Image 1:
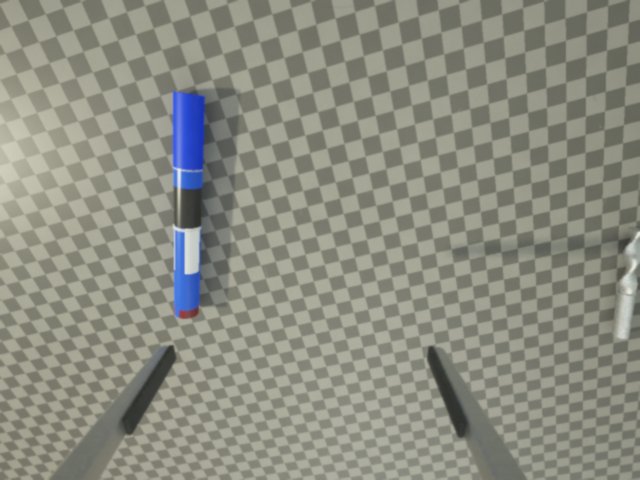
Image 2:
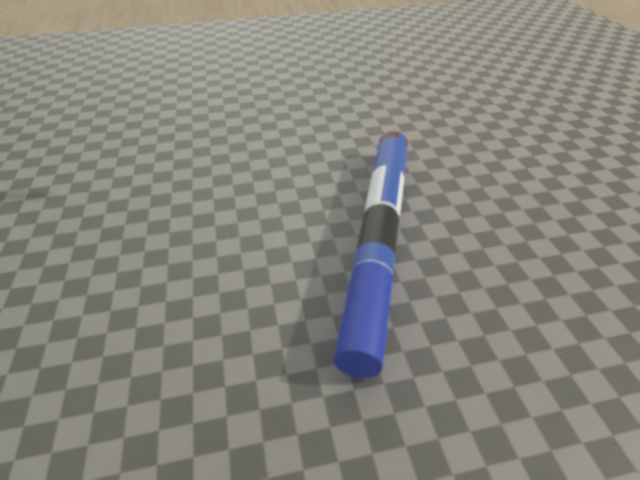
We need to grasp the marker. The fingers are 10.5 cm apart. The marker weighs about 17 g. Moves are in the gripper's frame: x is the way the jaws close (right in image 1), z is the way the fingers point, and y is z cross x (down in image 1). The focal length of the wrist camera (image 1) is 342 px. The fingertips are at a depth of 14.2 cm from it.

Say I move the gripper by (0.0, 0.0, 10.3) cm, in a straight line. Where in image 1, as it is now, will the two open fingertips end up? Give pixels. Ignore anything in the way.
(235, 253) and (386, 253)

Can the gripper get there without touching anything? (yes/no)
no
